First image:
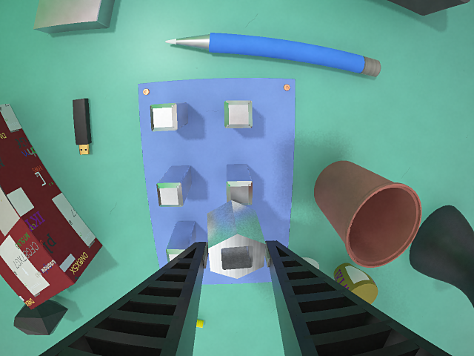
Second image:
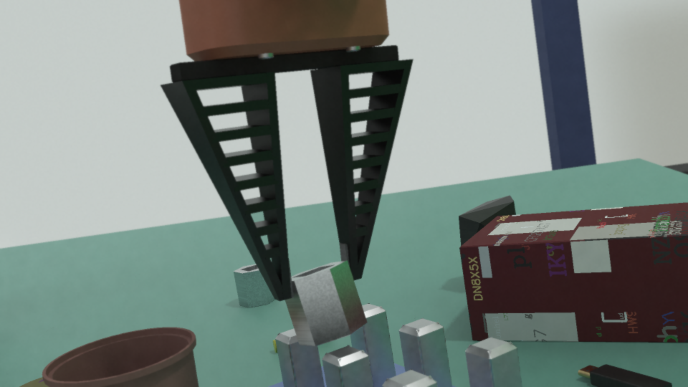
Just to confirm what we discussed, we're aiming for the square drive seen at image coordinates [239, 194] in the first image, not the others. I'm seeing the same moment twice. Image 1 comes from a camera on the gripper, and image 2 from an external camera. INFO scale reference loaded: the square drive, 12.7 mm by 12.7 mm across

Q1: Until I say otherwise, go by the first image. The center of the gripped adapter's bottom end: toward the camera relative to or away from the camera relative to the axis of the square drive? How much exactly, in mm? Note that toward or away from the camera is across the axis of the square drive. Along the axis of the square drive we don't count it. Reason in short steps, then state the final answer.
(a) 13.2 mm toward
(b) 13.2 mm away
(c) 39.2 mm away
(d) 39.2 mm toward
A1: The first image: leading end at (231, 222), square drive at (239, 194)
The second image: leading end at (333, 334), square drive at (344, 351)
Let g be the gap along the axis, d the offset away from the first image's camera, and s the offset to the right in the first image
s ≈ -5.0 mm
In the first image it looks 12.9 mm out along the axis: 0.36 g + 0.93 d + 0.05 s = 12.9
In the second image it looks 6.9 mm out along the axis: 0.94 g + 0.28 d - 0.18 s = 6.9
Solving: g = 2.5 mm, d = 13.2 mm
Answer: b

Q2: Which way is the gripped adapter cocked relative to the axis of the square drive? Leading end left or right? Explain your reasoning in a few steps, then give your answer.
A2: Leading end at (231, 222)
20 mm back along its center line: (236, 250)
If it were straight, that would be at (232, 244)
The difference has a component of 2.8 px right
At about 2.36 px/mm, that's 2.8 / 2.36 = 1.2 mm
Its tail end leans asin(1.2 / 20) = 3° that way, so its leading end points left
Answer: left

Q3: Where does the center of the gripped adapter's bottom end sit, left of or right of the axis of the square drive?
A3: left

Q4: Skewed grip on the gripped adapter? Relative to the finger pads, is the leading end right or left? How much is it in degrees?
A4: 6° left

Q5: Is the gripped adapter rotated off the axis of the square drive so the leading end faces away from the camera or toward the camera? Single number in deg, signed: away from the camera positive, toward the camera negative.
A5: -11

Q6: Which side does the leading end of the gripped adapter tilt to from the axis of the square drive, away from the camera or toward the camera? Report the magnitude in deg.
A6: 11° toward

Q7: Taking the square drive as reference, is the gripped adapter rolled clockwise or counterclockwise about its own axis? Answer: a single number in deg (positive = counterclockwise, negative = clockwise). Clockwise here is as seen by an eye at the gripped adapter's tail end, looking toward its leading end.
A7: 0
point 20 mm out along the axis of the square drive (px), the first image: (242, 212)
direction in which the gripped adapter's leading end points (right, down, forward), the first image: [-0.11, -0.46, 0.88]
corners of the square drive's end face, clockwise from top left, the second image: (324, 353), (348, 344), (364, 350), (339, 359)
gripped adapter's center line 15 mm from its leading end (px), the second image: (321, 296)
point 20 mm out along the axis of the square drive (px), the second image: (335, 297)
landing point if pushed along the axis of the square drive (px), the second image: (334, 340)
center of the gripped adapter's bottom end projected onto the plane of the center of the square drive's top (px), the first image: (231, 220)

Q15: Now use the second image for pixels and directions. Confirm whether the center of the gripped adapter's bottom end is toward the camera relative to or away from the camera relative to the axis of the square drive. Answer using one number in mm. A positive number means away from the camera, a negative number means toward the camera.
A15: 13.9
